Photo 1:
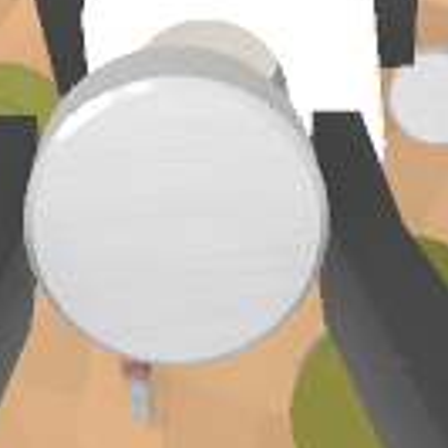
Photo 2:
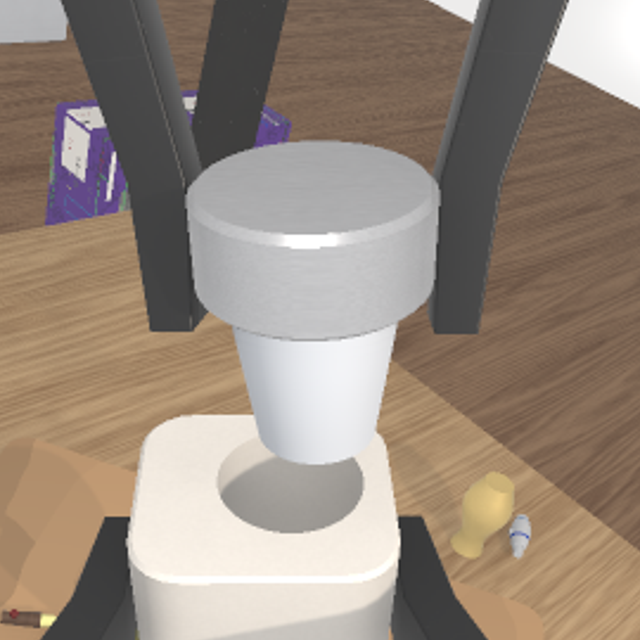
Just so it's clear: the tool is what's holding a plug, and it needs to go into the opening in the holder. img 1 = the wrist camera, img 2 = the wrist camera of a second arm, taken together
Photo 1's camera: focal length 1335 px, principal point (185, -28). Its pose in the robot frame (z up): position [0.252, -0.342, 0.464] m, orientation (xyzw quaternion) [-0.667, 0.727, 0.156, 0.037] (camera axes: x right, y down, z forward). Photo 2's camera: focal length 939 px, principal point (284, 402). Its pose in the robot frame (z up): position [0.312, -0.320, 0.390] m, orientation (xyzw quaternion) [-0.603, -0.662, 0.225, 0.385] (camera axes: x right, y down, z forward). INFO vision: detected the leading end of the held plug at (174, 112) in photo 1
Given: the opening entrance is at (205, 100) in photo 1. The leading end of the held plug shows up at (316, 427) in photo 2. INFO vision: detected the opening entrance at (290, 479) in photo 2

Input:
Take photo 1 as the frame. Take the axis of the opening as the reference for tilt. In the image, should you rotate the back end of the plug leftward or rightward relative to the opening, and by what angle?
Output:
Leftward, 3°

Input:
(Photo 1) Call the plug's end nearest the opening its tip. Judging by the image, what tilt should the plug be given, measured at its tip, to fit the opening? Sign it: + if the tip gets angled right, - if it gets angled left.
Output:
3°

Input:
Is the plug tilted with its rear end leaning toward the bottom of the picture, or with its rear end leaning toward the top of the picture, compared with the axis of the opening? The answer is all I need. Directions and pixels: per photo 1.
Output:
down

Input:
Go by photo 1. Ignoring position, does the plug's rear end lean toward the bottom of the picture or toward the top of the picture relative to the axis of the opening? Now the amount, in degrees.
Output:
down, 3 degrees

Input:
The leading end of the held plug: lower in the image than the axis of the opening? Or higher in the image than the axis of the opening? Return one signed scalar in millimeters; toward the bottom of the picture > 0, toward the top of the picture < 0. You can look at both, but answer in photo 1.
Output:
-1.5

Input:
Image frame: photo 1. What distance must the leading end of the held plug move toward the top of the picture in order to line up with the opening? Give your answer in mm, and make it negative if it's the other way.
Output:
-1.5

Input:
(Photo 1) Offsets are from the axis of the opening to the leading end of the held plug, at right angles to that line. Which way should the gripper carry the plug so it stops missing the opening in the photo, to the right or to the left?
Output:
It should carry it to the right.

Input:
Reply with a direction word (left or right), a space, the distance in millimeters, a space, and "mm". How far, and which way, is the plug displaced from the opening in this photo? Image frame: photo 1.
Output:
left 3.7 mm
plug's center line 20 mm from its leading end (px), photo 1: (175, 167)
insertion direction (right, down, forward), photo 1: [0.04, -0.16, 0.99]
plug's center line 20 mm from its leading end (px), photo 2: (314, 307)
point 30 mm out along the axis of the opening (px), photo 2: (294, 317)
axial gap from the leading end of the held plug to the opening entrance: 12.2 mm
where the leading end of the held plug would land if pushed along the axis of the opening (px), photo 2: (313, 488)
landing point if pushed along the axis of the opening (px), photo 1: (178, 89)

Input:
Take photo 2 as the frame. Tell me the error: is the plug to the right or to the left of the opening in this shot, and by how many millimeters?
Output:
To the right, 3.6 millimeters

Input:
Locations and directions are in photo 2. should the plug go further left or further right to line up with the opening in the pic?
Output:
further left
